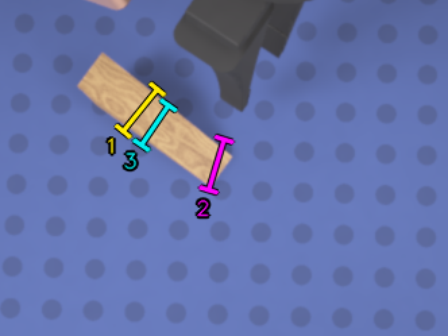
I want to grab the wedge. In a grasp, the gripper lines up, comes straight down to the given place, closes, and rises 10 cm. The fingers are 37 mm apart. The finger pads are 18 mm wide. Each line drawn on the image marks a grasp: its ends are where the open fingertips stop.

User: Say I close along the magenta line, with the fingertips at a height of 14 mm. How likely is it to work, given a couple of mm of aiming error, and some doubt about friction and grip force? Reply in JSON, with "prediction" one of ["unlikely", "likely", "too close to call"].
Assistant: {"prediction": "unlikely"}
